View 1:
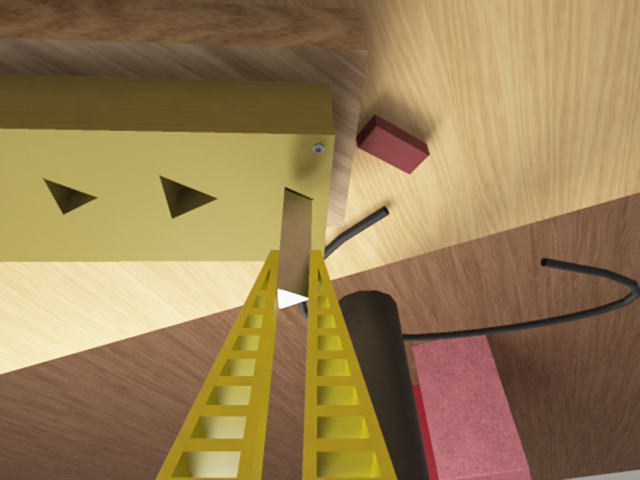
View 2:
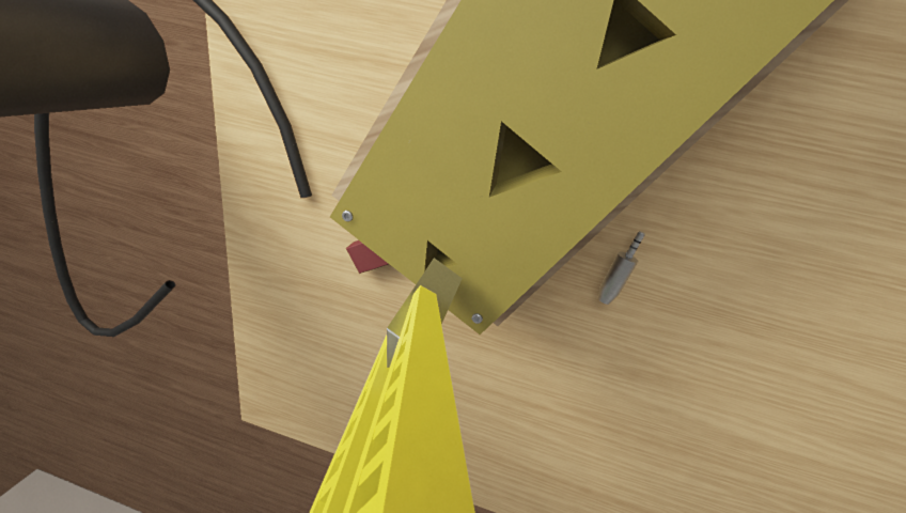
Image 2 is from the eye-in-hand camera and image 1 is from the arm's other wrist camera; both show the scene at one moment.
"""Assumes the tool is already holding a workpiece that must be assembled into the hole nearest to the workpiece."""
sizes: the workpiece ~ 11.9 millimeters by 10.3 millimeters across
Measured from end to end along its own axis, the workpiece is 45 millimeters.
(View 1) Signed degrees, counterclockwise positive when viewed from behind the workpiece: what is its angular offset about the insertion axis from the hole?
+3
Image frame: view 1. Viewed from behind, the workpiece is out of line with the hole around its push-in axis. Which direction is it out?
Counterclockwise
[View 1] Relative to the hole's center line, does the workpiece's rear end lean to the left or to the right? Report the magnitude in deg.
2° left
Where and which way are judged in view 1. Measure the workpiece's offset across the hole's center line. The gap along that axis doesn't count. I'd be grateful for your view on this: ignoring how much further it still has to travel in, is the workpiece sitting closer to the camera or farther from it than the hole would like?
closer
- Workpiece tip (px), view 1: x=294, y=200
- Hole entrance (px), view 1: x=294, y=199
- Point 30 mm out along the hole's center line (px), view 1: x=294, y=257
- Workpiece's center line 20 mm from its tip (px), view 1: x=292, y=239
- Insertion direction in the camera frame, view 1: [-0.04, -0.75, 0.66]
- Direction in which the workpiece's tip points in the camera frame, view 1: [0.00, -0.75, 0.66]
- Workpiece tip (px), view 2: x=442, y=274
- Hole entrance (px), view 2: x=436, y=259
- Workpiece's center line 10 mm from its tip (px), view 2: x=435, y=287
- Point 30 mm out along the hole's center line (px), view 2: x=408, y=302
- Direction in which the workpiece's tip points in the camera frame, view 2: [0.22, -0.38, 0.90]
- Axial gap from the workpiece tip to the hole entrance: 5.7 mm
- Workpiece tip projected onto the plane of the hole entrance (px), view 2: x=446, y=267
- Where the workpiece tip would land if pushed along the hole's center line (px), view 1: x=294, y=190
